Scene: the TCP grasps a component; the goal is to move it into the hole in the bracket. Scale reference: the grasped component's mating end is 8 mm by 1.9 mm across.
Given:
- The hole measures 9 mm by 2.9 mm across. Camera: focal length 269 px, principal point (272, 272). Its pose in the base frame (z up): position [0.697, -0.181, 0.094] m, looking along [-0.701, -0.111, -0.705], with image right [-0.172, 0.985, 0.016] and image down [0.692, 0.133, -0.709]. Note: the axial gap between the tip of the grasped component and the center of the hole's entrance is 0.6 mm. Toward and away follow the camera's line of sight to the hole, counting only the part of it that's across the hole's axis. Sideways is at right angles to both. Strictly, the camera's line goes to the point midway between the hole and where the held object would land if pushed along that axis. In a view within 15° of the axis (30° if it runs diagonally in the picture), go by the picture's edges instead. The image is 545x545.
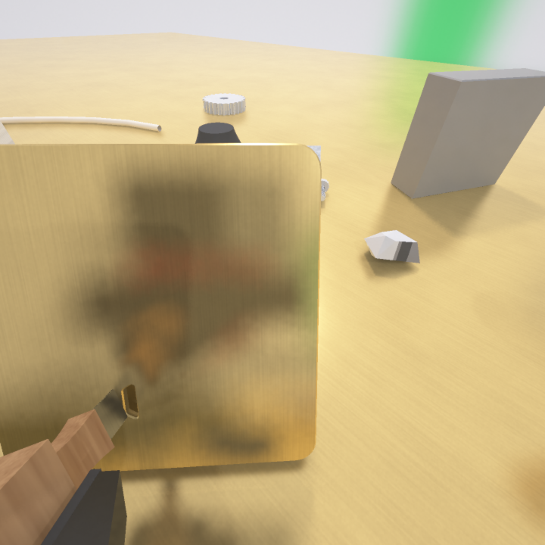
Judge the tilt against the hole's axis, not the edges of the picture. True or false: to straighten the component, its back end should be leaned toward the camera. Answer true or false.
false
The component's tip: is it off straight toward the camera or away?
Away, by 3°.
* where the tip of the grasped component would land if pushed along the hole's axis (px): (118, 402)
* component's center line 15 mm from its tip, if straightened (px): (76, 458)
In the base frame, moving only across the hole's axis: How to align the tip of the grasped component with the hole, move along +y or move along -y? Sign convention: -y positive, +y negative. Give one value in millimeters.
-2.6
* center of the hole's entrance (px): (130, 402)
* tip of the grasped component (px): (117, 403)
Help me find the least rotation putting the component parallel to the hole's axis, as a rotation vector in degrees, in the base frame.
[-1, 4, 1]
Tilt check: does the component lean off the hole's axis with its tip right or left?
right
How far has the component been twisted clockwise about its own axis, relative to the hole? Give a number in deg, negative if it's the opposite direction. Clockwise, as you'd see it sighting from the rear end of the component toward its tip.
-20
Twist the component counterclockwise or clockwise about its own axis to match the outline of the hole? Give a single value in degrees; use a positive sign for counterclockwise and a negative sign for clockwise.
-20
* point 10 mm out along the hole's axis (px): (107, 434)
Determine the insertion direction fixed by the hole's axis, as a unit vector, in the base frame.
[-0.82, -0.19, -0.55]
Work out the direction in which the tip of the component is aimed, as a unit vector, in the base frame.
[-0.78, -0.16, -0.61]
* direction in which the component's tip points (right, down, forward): [-0.03, -0.13, 0.99]
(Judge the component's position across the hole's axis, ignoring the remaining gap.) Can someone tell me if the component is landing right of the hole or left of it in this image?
It's landing left of it.
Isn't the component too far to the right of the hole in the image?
No
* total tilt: 4°
